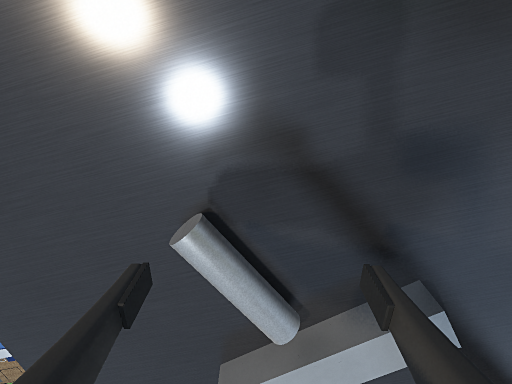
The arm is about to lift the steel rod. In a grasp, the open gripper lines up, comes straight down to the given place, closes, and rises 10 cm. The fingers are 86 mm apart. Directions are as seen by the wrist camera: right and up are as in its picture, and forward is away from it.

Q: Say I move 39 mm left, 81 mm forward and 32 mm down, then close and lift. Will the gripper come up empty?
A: Yes.

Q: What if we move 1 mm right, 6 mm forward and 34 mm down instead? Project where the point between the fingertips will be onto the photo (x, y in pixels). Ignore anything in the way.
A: (257, 348)

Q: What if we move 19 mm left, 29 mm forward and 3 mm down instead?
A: (219, 263)

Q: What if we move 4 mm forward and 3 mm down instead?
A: (256, 277)

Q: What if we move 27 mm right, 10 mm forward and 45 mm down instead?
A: (315, 367)

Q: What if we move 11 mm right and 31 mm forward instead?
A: (276, 255)

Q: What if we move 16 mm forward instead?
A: (256, 263)

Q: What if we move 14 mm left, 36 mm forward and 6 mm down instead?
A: (229, 264)
